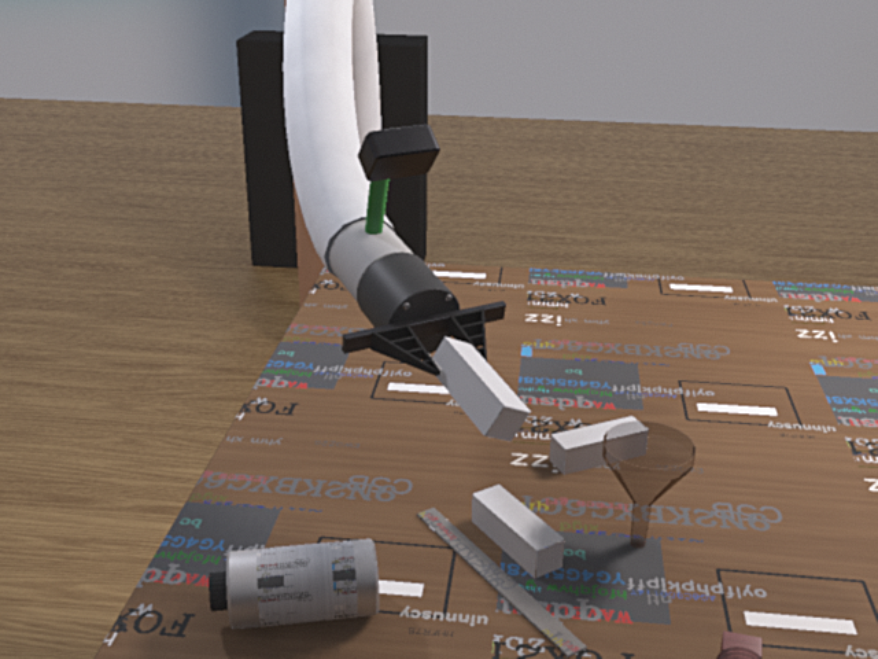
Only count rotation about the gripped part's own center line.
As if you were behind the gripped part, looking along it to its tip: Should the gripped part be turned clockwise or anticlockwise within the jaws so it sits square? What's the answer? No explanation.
clockwise
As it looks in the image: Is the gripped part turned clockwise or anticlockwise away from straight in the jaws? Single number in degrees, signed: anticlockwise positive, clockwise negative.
-28
